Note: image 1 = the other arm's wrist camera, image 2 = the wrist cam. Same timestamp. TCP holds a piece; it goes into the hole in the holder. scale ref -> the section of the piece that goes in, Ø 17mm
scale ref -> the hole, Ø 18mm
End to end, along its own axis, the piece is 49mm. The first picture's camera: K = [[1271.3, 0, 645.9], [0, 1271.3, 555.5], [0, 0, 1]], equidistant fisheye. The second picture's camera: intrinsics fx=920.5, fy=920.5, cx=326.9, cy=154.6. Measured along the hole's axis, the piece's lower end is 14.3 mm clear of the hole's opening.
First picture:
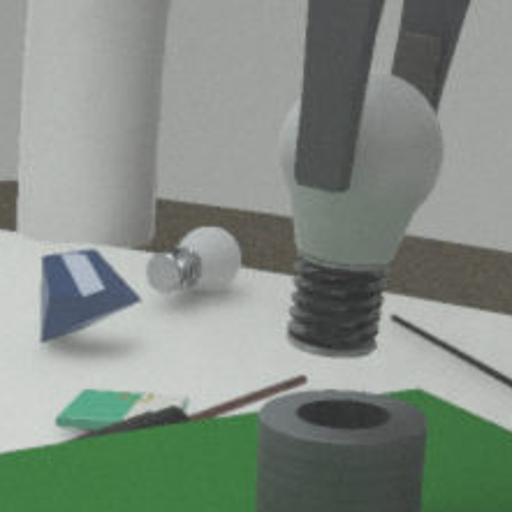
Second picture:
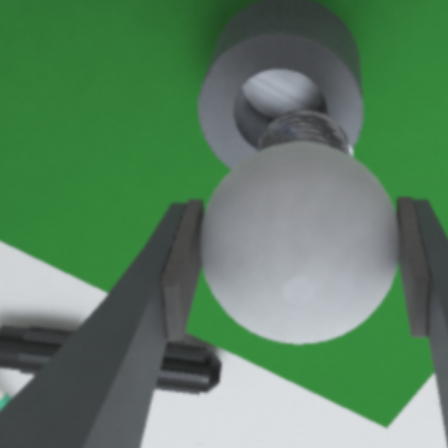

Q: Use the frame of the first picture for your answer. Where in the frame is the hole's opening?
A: (343,413)

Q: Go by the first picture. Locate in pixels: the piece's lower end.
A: (330,343)

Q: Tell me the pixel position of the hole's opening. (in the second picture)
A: (280,113)

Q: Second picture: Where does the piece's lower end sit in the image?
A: (304,152)

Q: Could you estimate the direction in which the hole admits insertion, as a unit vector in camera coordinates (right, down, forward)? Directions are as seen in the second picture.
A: [0.01, -0.45, 0.89]

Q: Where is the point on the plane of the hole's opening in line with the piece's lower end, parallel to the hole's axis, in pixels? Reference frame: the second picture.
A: (307,119)

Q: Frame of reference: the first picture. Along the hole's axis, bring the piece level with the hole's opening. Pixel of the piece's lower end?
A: (325,419)

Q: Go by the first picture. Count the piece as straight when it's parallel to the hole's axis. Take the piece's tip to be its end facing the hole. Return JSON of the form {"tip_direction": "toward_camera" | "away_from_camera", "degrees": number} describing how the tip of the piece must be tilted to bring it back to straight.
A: {"tip_direction": "toward_camera", "degrees": 3.2}

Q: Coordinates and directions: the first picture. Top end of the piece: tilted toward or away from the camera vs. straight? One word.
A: toward

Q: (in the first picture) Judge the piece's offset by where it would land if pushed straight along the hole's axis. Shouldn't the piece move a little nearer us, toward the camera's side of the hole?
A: No

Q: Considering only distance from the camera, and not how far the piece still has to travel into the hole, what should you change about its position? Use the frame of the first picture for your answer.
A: Move it farther from the camera

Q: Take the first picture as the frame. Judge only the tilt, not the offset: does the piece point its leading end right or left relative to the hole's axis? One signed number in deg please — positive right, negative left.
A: -4.4

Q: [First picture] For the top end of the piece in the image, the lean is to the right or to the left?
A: right

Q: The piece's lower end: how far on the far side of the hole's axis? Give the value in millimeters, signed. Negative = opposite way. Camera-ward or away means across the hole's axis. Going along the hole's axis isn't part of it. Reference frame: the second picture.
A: 0.6

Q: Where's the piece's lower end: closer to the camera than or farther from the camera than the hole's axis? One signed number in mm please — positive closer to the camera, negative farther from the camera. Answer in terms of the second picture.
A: -0.6
